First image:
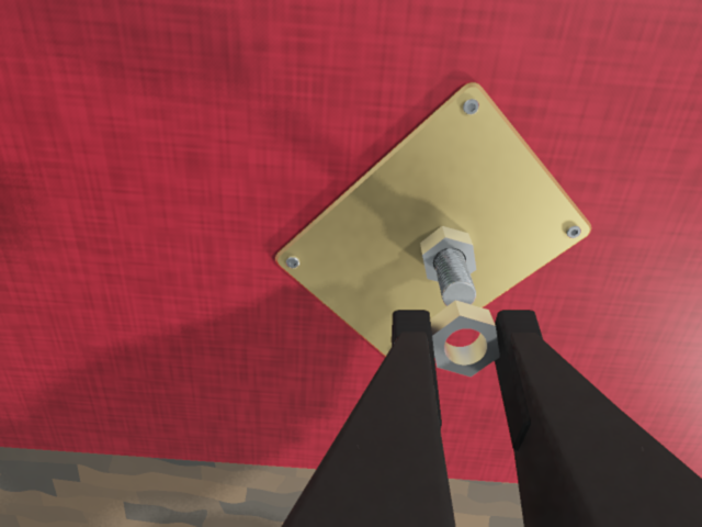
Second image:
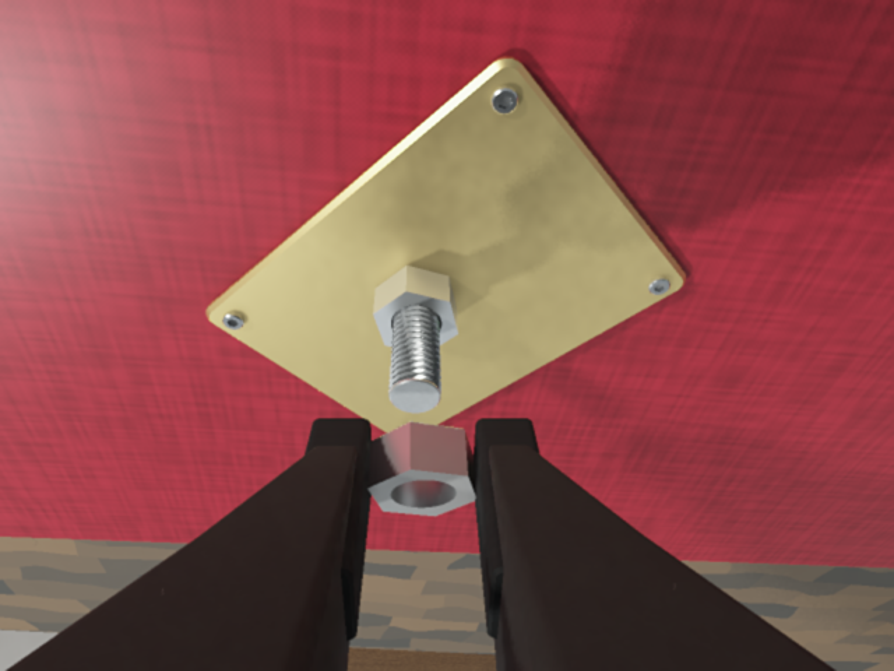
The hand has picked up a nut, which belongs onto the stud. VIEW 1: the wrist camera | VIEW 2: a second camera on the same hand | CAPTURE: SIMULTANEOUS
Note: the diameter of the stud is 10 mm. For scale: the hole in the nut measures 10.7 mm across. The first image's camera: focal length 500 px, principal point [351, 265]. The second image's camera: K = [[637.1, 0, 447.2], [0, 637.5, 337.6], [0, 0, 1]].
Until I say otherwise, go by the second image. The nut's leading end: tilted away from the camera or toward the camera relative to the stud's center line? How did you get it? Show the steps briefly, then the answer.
If it were straight, the nut would be seen about 54° from end-on
It's seen about 62° from end-on
Its tail end leans 62 - 54 = 8° away from the camera, so its leading end points toward the camera
Answer: Toward
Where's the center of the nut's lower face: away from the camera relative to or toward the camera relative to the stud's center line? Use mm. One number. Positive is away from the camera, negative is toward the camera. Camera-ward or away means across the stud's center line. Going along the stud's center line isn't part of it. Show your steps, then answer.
The second image: leading end at [422, 447], stud at [415, 397]
The first image: leading end at [460, 329], stud at [459, 296]
Let g be the gap along the axis, d the offset away from the second image's camera, and s the offset to the right in the second image
s ≈ 1.4 mm
In the second image it looks 8.4 mm out along the axis: 0.77 g + 0.64 d = 8.4
In the first image it looks 8.7 mm out along the axis: 0.58 g - 0.78 d - 0.26 s = 8.7
Solving: g = 12.7 mm, d = -2.2 mm
Answer: -2.2
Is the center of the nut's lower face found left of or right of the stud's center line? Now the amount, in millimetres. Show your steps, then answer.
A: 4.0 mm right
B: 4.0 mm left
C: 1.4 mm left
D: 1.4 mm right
Leading end at [422, 447], stud at [415, 397]
Gap along the axis ≈ 12.7 mm
Pushed straight on, it lands at [422, 390]
Its miss has a component of 7.6 px right
Scale that way ≈ 5.41 px/mm
Offset = 7.6 / 5.41 = 1.4 mm
Answer: D
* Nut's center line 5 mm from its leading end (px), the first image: [463, 339]
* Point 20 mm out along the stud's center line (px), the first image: [471, 340]
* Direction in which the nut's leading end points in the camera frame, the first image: [0.06, -0.39, 0.92]
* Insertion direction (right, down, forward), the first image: [0.03, -0.50, 0.86]
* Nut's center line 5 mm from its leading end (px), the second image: [423, 474]
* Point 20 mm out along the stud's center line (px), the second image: [413, 491]
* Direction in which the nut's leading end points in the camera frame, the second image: [-0.04, -0.79, 0.61]
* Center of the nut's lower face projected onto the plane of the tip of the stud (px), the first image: [453, 302]
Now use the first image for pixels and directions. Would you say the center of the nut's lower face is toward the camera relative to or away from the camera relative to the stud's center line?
Away
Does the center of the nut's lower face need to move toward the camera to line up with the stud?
Yes
